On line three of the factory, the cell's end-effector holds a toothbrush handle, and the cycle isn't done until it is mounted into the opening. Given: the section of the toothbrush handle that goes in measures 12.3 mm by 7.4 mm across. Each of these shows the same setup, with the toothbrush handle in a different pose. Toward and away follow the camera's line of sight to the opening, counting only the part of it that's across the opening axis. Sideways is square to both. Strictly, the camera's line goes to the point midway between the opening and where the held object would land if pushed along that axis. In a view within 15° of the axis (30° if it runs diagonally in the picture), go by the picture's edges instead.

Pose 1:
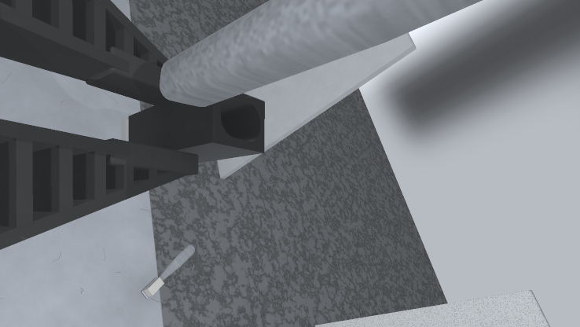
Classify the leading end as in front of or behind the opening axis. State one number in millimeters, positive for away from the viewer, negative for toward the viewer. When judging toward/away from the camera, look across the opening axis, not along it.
-16.8

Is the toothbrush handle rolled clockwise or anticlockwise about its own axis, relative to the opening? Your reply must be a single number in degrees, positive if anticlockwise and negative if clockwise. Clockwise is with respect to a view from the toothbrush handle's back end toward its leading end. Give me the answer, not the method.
2

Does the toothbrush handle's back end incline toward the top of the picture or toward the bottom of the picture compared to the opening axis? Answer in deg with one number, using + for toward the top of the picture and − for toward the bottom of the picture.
1
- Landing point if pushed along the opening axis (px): [175, 90]
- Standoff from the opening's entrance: 0.2 mm

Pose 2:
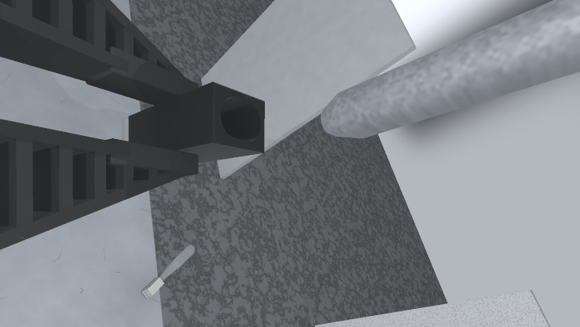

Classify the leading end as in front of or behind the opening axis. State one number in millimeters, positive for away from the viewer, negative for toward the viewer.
0.1

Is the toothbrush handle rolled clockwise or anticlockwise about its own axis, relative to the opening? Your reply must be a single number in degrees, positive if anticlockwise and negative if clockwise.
-2

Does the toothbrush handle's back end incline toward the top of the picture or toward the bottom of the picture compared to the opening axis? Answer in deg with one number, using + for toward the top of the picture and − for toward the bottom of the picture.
9
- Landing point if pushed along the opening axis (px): [246, 140]
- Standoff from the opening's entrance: 20.8 mm

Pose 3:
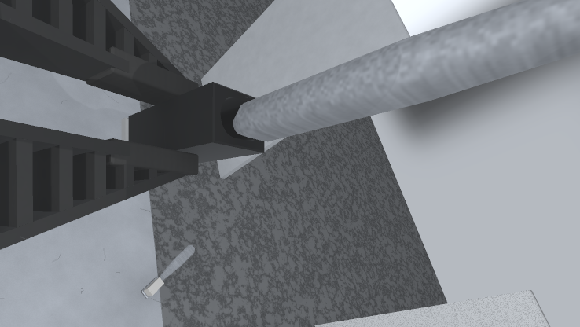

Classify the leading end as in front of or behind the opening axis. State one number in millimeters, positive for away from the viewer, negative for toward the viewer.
0.0

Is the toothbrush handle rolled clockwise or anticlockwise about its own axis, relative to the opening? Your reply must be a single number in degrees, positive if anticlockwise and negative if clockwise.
-5

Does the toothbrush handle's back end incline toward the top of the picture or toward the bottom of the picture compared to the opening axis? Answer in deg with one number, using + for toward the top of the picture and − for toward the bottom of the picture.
3
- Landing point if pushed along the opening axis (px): [243, 127]
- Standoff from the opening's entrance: 0.4 mm

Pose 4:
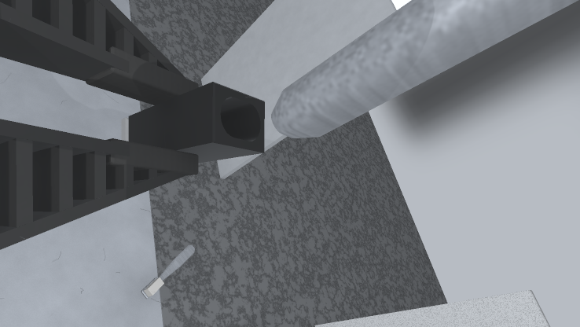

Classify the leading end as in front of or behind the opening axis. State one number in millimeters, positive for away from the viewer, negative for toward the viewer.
-9.6

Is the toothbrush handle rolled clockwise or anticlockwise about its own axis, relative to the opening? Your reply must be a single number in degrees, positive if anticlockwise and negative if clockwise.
-4

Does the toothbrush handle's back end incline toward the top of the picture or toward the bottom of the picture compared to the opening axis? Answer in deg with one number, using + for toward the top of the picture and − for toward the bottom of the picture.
17
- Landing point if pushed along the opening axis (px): [216, 140]
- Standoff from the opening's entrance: 17.0 mm
